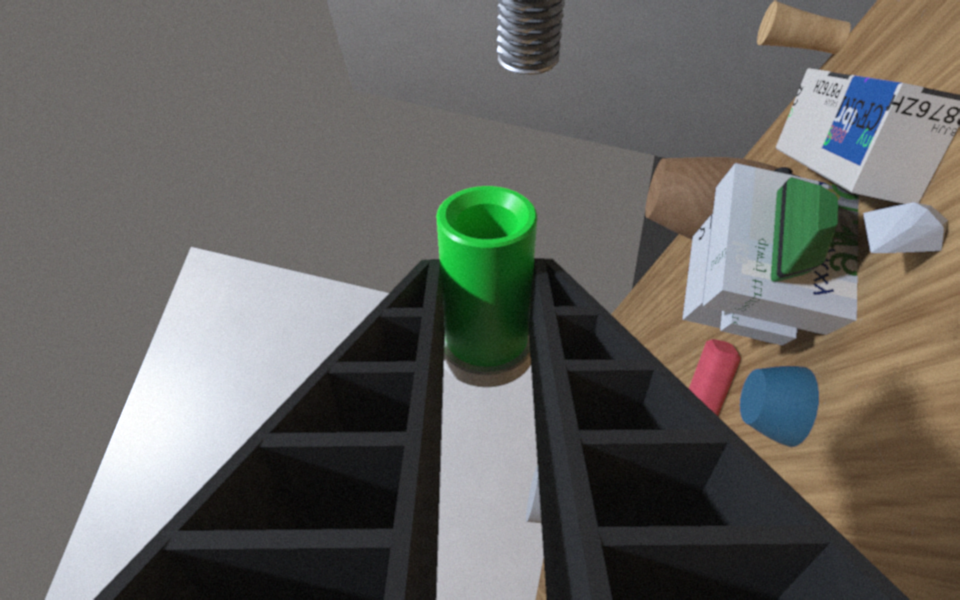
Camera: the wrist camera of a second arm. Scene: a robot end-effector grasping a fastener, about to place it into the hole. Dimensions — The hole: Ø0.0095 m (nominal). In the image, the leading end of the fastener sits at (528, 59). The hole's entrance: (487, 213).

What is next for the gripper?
Swing the fastener's rear end 7 degrees farther from the camera, pivoting on its leading end. Move the fastener 5.1 mm left and 1.1 mm closer to the camera. Then guide it straight in.

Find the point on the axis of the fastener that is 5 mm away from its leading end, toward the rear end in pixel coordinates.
(530, 20)

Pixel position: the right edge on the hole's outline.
(518, 213)

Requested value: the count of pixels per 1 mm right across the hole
6.5

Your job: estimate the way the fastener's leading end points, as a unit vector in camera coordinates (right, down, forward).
[0.02, 0.62, 0.78]

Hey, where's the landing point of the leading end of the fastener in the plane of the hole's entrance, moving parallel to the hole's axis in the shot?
(520, 209)

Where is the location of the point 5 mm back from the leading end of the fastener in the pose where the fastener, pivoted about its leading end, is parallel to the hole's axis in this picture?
(530, 18)

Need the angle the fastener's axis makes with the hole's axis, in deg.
7
